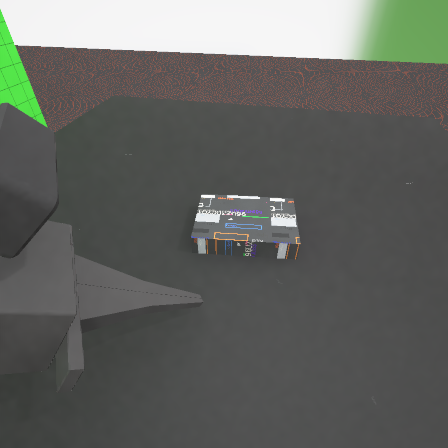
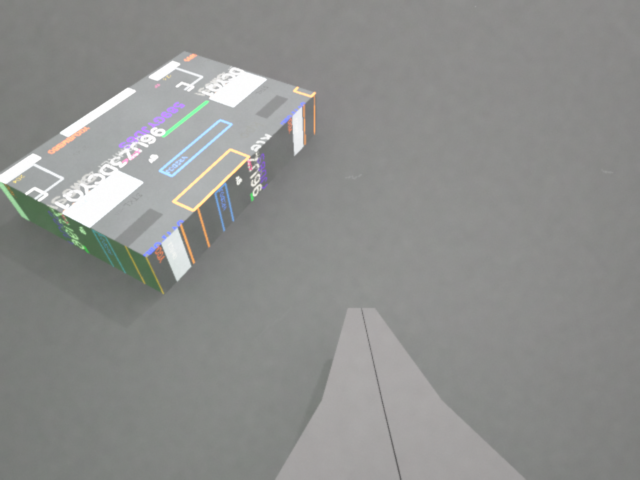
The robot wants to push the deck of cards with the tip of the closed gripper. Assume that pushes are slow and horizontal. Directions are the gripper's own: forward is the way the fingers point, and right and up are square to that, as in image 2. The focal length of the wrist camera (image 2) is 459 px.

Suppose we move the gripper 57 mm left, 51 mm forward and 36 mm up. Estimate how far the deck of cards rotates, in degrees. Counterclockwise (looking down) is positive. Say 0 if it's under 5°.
0
